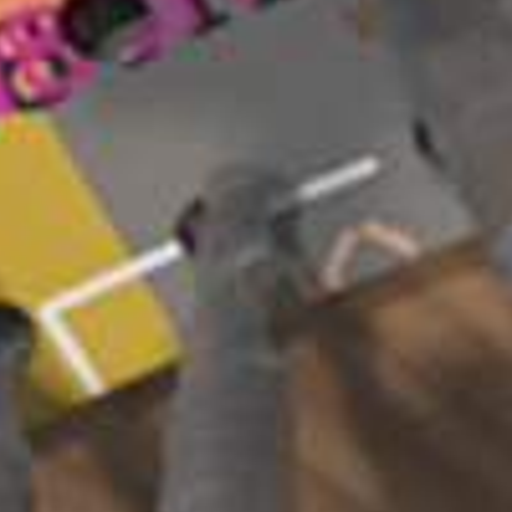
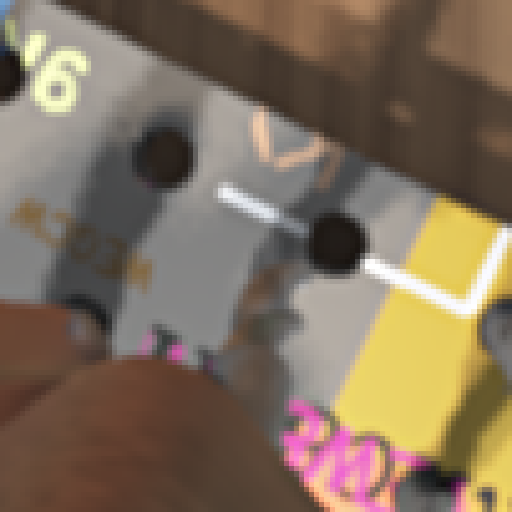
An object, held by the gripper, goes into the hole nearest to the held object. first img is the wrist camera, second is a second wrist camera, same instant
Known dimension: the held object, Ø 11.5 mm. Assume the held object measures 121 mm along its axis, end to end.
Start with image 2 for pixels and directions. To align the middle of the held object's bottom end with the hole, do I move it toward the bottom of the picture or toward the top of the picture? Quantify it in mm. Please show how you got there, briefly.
Leading end at [286, 260], hole at [336, 244]
Gap along the axis ≈ 2.2 mm
Pushed straight in, it lands at [286, 259]
Its miss has a component of 14.5 px toward the bottom of the picture
Scale that way ≈ 5.49 px/mm
Offset = 14.5 / 5.49 = 2.6 mm
Answer: up, 2.6 mm
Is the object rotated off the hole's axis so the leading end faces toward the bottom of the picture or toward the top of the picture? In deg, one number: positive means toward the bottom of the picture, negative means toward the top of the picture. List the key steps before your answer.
Leading end at [286, 260]
50 mm back along its center line: [262, 344]
If it were straight, that would be at [272, 282]
The difference has a component of 63.4 px toward the bottom of the picture
At about 6.8 px/mm, that's 63.4 / 6.8 = 9.3 mm
Its rear end leans asin(9.3 / 50) = 11° that way, so its leading end points toward the top of the picture
Answer: -11
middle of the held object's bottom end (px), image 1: [248, 183]
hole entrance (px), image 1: [219, 232]
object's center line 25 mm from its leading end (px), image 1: [244, 249]
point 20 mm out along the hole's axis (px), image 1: [234, 307]
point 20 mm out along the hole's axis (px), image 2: [335, 251]
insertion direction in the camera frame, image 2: [0.02, 0.12, 0.99]
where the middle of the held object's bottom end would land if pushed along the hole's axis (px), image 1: [247, 176]
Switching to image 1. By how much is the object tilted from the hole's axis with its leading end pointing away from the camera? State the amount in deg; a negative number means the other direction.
9
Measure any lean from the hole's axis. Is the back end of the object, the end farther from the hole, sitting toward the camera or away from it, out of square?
Toward the camera
